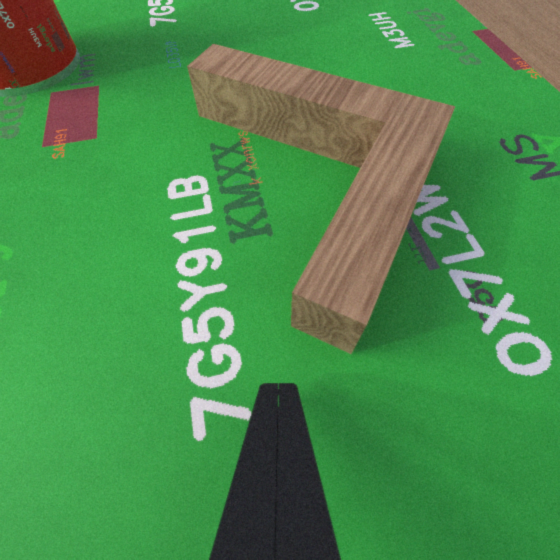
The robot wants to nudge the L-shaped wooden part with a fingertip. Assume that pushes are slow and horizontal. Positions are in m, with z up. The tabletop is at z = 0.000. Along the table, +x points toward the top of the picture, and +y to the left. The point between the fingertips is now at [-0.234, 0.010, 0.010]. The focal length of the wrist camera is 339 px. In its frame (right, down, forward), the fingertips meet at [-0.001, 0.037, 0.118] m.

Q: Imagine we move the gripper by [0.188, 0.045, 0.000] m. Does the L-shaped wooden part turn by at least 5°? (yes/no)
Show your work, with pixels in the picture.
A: The push goes from [278, 386] to [207, 82].
In the picture, it goes mostly up.
The center of mass is at [332, 153]. Projected to the push's height, it's at [331, 161].
The push's line passes left of the center of mass.
Pushing up, left of the center of mass, turns it clockwise.
Answer: yes

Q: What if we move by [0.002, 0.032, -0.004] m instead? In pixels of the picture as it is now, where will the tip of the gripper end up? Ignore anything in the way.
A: [191, 383]
